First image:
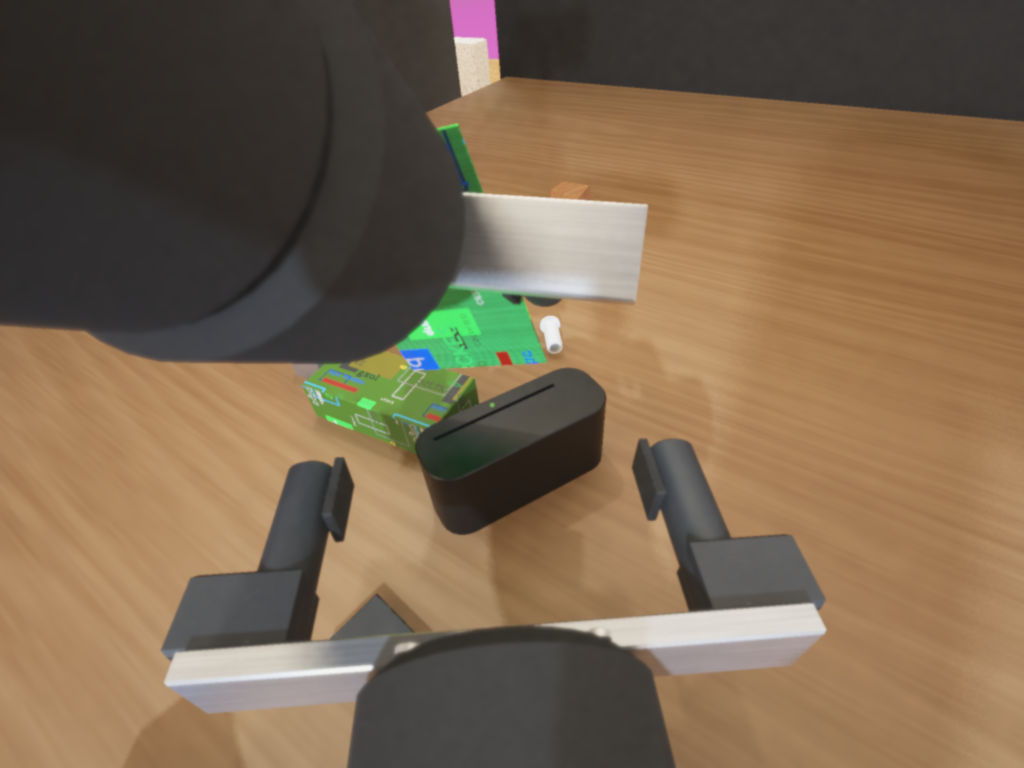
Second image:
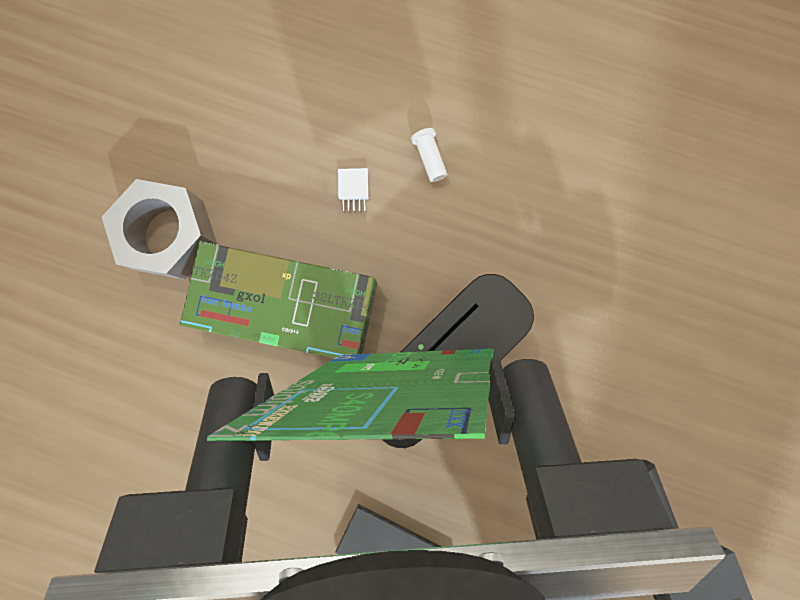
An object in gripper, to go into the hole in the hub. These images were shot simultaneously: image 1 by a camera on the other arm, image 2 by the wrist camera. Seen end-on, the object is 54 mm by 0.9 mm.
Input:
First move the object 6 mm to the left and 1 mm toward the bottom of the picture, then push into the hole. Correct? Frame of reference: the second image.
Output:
No. That move goes the wrong way. Tilt the object's back end 11 degrees to the right and 10 degrees toward the top of the picture, pivoting on its leading end. Twist it 41 degrees anticlockwise, as seen from its back end. Move the object 6 mm to the right and 1 mm toward the bottom of the picture. Then guide it straight in.
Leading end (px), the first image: [477, 366]
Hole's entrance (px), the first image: [496, 410]
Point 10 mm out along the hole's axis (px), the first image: [494, 393]
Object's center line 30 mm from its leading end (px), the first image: [446, 308]
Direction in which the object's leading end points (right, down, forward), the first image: [0.29, 0.61, 0.74]
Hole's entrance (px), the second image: [427, 353]
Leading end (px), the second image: [414, 353]
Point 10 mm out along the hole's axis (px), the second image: [428, 354]
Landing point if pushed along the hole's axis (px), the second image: [413, 352]
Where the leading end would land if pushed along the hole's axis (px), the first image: [483, 408]

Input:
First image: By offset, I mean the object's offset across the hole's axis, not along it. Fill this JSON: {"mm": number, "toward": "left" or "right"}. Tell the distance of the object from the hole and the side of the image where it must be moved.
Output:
{"mm": 5, "toward": "right"}

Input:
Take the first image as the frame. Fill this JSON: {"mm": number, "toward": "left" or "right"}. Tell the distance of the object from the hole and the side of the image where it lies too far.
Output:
{"mm": 5, "toward": "left"}

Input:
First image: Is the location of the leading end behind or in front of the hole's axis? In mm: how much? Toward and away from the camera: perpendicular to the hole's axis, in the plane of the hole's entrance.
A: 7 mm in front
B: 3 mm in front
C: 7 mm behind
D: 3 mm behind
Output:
D

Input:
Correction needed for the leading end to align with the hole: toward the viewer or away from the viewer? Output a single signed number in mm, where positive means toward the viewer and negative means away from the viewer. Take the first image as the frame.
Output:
3
